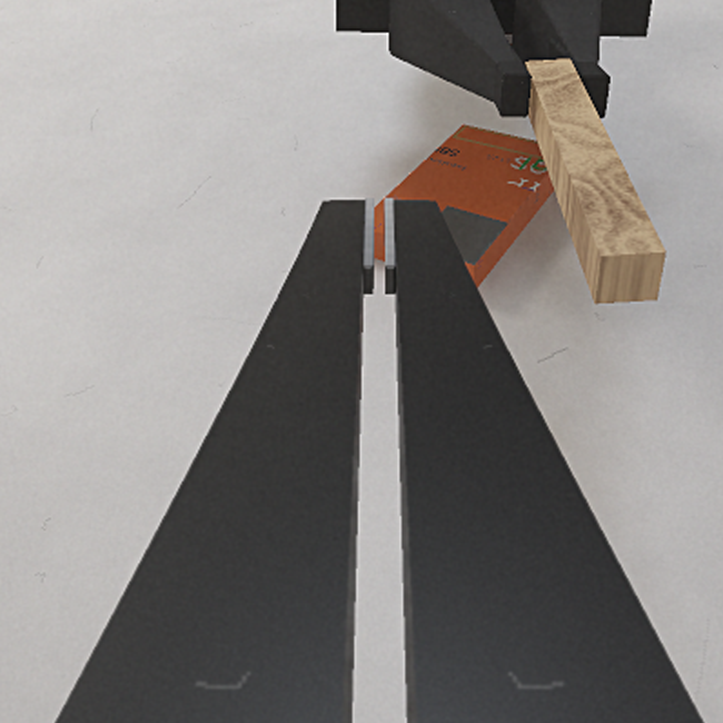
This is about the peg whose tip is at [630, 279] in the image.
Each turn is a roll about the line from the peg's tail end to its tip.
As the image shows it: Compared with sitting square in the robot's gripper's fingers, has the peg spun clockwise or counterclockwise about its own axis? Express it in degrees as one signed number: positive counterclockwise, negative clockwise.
4.6

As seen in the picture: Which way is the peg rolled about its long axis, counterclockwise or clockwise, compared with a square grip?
counterclockwise

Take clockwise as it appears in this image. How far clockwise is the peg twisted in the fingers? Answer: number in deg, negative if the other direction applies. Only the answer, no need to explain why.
-4.6
